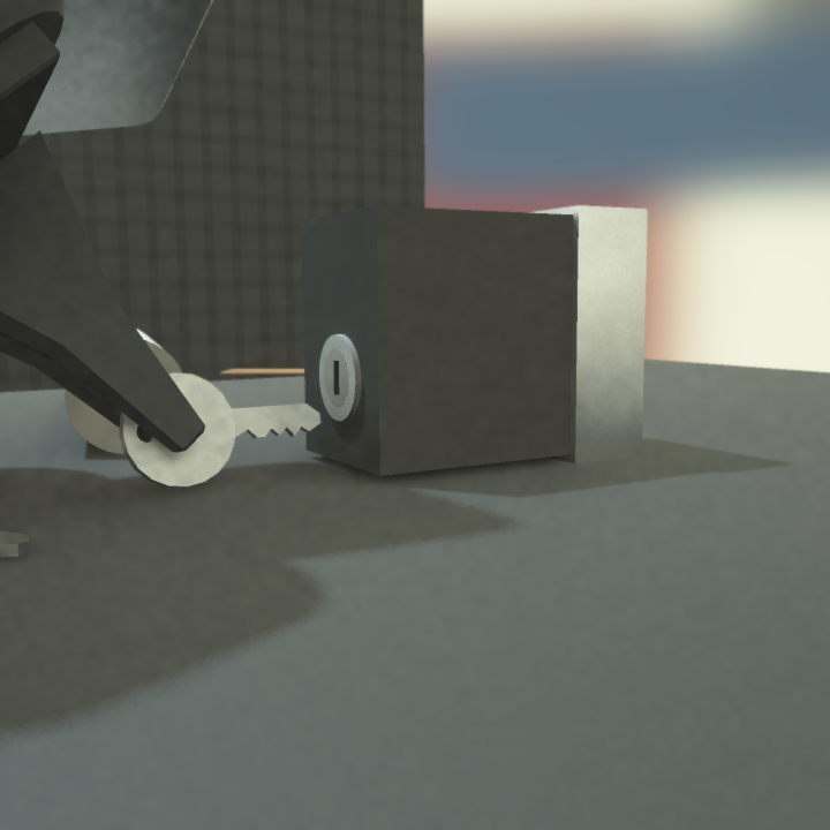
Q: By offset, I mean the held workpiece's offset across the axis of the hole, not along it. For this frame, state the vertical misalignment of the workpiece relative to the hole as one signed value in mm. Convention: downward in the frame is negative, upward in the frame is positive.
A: -8.5 mm
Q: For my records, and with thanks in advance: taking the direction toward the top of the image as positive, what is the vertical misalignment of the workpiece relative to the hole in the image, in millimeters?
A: -8.5 mm
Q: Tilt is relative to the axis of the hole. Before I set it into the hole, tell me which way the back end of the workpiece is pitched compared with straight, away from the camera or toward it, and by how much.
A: Toward the camera by 3°
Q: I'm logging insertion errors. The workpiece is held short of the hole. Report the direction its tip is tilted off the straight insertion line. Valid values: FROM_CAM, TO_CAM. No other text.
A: FROM_CAM
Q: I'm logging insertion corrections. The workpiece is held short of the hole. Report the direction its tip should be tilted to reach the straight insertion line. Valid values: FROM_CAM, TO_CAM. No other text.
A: TO_CAM
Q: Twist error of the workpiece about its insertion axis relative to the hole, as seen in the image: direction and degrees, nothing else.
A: counterclockwise 12°
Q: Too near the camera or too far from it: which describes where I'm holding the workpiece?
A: Too far from it.
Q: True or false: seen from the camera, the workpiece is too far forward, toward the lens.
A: False
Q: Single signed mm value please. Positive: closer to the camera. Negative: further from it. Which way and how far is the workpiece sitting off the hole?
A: -1.2
